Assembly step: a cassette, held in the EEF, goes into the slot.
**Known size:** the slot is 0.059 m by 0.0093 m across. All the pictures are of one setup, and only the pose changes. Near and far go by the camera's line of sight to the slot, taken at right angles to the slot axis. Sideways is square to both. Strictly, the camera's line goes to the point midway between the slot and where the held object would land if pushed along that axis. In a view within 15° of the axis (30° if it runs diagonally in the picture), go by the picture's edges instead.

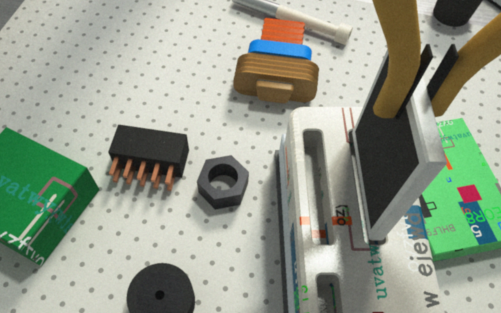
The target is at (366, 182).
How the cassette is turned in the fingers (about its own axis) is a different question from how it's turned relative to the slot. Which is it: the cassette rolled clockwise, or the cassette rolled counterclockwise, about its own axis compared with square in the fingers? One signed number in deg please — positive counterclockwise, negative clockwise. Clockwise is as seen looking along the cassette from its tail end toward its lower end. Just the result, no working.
0
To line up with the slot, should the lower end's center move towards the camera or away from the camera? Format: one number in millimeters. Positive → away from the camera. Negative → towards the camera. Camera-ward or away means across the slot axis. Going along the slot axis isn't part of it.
0.0
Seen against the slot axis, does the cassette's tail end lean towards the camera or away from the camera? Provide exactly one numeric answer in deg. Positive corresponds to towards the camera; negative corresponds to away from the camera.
0
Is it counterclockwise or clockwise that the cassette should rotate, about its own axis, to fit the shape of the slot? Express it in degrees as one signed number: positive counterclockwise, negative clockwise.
0
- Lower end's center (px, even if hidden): (366, 182)
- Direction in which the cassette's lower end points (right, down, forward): [0.00, 0.48, 0.88]

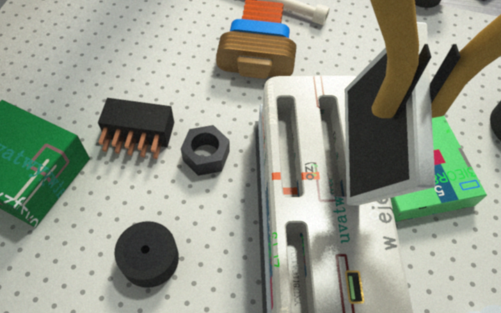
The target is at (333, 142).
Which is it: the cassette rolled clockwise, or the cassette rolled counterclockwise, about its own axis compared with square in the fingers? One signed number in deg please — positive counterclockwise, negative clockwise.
-1
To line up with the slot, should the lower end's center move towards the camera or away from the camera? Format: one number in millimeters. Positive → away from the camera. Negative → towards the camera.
5.1
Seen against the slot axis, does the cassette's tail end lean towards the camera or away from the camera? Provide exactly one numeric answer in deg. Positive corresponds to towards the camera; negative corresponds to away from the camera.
16
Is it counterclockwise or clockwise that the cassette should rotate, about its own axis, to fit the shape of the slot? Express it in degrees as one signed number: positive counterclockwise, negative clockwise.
1
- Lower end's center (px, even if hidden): (351, 145)
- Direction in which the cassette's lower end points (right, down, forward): [-0.09, 0.15, 0.98]

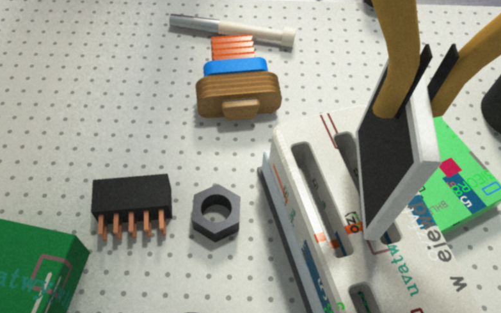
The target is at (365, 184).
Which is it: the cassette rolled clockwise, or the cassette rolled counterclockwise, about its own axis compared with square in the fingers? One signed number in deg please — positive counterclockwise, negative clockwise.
-4
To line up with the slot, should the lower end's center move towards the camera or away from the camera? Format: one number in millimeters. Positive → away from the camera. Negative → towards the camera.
1.0
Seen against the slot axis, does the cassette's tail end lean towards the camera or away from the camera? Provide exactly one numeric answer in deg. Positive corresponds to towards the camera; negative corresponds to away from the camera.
0
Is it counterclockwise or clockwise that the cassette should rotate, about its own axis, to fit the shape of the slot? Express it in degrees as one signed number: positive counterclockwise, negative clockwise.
19
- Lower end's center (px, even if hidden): (365, 183)
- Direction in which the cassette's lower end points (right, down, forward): [-0.01, 0.48, 0.88]

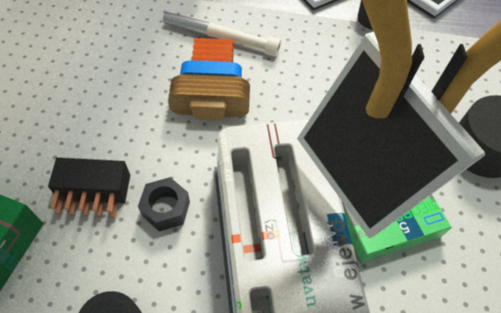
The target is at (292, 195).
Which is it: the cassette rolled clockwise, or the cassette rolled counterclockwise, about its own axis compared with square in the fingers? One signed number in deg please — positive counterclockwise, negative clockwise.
32
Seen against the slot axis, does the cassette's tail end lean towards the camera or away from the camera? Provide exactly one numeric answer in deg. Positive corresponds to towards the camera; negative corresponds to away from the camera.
-8
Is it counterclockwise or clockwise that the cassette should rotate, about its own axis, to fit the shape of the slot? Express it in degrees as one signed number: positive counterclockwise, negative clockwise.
-25
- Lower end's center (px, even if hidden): (335, 184)
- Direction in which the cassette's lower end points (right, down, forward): [-0.26, 0.49, 0.83]
